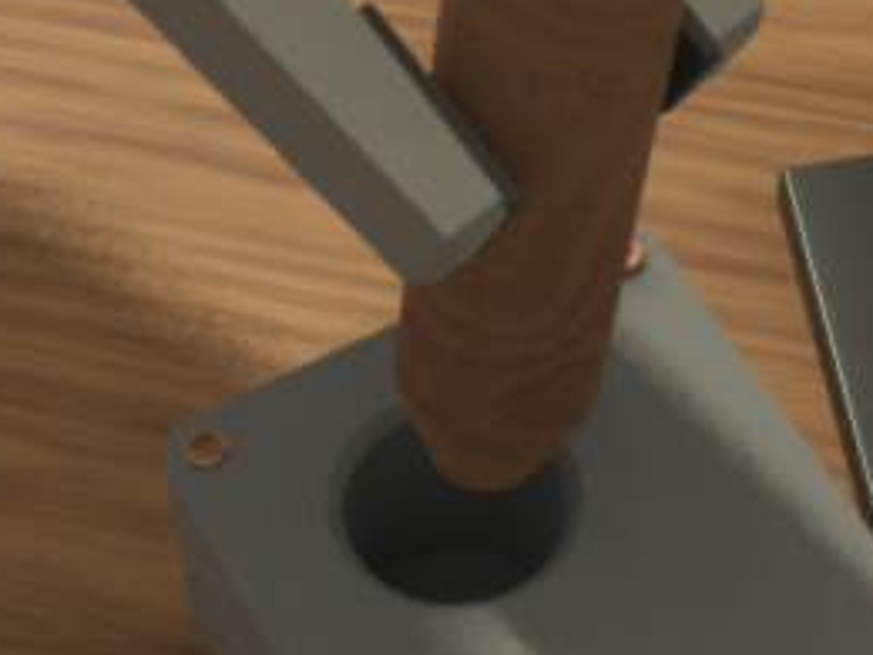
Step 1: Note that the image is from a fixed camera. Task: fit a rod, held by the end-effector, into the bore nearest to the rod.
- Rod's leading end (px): x=484, y=444
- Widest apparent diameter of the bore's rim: 225 px
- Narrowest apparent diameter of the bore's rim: 189 px
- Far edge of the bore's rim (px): x=451, y=405
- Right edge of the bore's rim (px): x=567, y=494
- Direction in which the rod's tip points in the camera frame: [-0.06, 0.56, 0.83]
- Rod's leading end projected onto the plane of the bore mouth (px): x=484, y=449
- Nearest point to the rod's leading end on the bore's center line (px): x=454, y=493
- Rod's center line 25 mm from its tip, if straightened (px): x=481, y=324
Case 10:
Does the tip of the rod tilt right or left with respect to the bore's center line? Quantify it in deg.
7 deg left
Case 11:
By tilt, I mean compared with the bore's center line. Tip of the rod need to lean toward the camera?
No
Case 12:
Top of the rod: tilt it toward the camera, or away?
Toward
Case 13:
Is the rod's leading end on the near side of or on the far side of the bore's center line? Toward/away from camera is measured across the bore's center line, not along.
Far side
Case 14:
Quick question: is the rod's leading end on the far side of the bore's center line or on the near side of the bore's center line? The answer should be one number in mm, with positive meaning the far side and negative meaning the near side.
6.9
